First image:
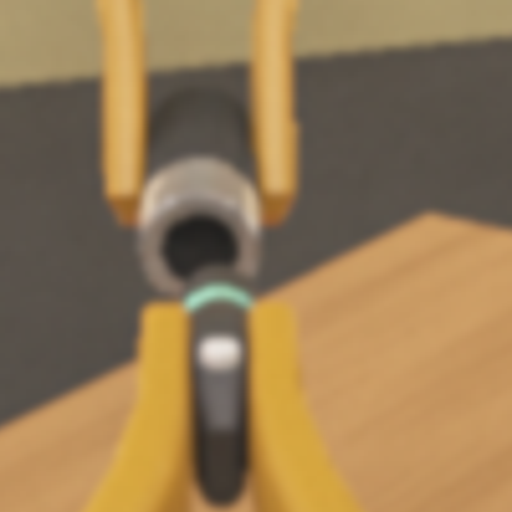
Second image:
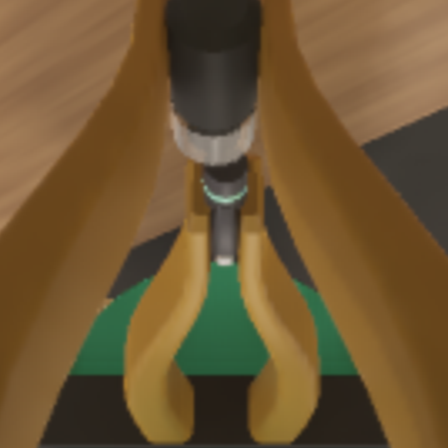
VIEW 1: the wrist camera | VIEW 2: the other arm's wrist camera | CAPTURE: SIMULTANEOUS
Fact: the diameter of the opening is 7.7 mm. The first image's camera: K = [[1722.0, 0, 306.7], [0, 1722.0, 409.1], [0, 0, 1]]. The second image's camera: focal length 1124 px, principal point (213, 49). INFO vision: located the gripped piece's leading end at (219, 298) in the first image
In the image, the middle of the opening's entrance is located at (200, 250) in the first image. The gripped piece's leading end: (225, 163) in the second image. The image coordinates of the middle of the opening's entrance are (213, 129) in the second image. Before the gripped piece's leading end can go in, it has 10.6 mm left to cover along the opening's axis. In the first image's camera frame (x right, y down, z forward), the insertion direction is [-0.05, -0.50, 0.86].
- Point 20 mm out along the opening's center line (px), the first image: (199, 348)
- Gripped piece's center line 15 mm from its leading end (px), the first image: (220, 378)
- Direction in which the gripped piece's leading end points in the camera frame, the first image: [-0.05, -0.50, 0.86]
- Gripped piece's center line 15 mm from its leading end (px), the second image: (224, 205)
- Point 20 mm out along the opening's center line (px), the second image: (213, 189)
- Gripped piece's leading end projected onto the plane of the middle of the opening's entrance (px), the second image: (226, 130)
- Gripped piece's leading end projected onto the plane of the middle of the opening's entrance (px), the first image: (218, 249)

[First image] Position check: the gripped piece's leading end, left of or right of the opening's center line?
Right

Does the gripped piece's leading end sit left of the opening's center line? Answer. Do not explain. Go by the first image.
No
